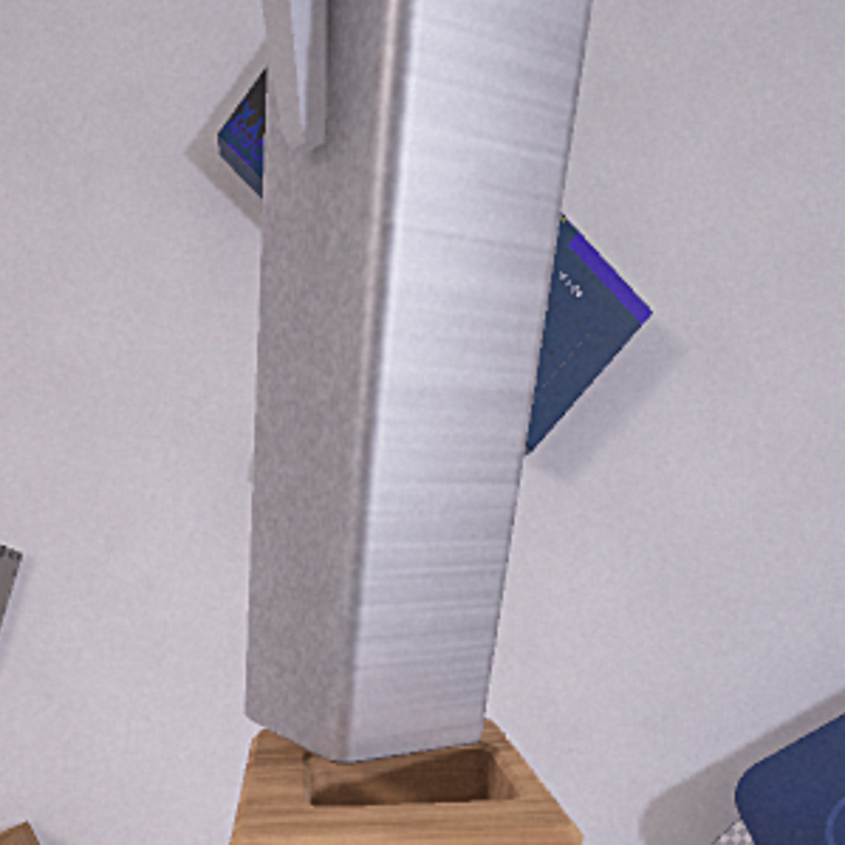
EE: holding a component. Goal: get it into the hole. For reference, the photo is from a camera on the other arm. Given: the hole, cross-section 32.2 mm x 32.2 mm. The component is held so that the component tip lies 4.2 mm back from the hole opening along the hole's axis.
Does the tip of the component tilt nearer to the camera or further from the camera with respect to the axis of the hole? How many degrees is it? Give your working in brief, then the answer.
If it were straight, the component would be seen about 76° from end-on
It's seen about 74° from end-on
Its tail end leans 76 - 74 = 2° nearer to the camera, so its tip points further from the camera
Final answer: 2 degrees further

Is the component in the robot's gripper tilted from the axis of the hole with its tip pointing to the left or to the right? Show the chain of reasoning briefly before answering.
Tip at [359, 728]
50 mm back along its center line: [388, 414]
If it were straight, that would be at [354, 415]
The difference has a component of 33.7 px to the right
At about 6.5 px/mm, that's 33.7 / 6.5 = 5.2 mm
Its tail end leans asin(5.2 / 50) = 6° that way, so its tip points to the left
Final answer: left

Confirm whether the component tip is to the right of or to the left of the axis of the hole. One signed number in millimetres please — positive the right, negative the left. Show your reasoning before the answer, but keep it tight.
Tip at [359, 728], hole at [405, 771]
Gap along the axis ≈ 4.2 mm
Pushed straight in, it lands at [359, 752]
Its miss has a component of 45.7 px to the left
Scale that way ≈ 5.85 px/mm
Offset = 45.7 / 5.85 = 7.8 mm
Final answer: -7.8

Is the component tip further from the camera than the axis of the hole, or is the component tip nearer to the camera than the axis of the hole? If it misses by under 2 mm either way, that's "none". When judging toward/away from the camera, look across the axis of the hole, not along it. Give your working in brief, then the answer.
Tip at [359, 728], hole at [405, 771]
Gap along the axis ≈ 4.2 mm
Pushed straight in, it lands at [359, 752]
Its miss has a component of 20.3 px further from the camera
Scale that way ≈ 1.61 px/mm
Offset = 20.3 / 1.61 = 12.6 mm
Final answer: further

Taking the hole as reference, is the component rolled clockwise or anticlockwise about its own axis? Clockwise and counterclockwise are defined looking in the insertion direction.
anticlockwise

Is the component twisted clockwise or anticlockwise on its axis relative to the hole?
anticlockwise

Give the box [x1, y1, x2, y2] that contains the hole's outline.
[308, 742, 525, 806]
